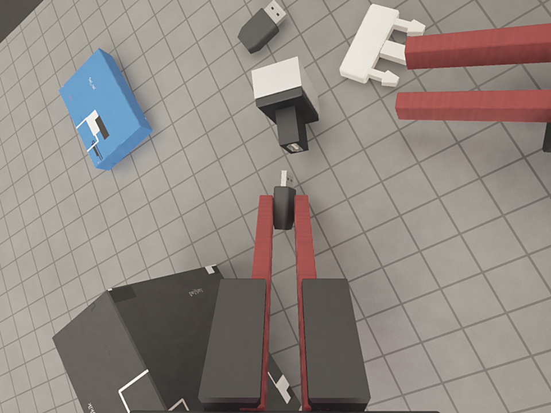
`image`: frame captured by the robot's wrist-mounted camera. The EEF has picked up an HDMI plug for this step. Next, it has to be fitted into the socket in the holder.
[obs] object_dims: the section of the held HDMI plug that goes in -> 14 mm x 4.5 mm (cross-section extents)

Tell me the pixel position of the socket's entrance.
[294, 147]
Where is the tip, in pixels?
[286, 172]
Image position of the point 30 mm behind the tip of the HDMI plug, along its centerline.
[283, 225]
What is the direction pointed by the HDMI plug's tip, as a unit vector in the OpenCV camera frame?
[0.06, -1.00, 0.04]
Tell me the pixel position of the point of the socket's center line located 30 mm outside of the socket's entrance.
[301, 202]
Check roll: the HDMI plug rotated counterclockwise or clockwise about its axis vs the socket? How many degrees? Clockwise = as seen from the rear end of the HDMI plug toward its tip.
clockwise, 1.0°
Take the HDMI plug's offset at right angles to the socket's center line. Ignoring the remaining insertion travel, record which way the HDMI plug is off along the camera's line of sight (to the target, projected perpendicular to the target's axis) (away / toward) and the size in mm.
Away, 9.5 mm
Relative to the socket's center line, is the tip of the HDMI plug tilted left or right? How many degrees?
right, 10.3°
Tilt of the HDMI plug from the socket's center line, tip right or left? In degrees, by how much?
right, 10.3°
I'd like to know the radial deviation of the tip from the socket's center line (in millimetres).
11.3 mm
